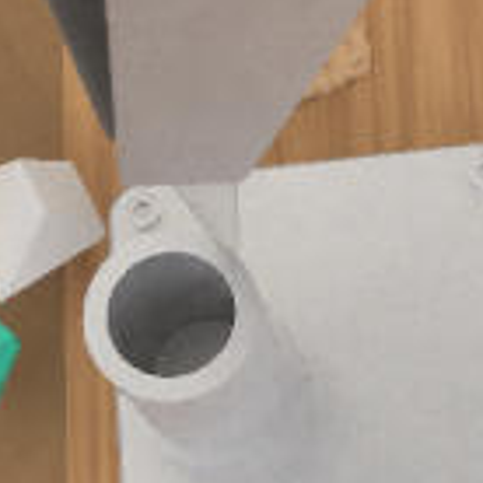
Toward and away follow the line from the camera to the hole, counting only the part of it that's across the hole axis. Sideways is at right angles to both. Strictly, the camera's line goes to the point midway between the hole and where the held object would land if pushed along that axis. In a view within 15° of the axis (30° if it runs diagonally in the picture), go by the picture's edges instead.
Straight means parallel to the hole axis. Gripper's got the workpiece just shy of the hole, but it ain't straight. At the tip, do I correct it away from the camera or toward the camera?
Away
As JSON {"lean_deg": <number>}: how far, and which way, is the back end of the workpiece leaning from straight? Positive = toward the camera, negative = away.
{"lean_deg": -12}
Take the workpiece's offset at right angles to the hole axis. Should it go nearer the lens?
Yes
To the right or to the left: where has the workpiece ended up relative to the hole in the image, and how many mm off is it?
To the right, 9.3 mm
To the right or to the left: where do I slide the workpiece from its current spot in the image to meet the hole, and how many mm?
To the left, 9.3 mm
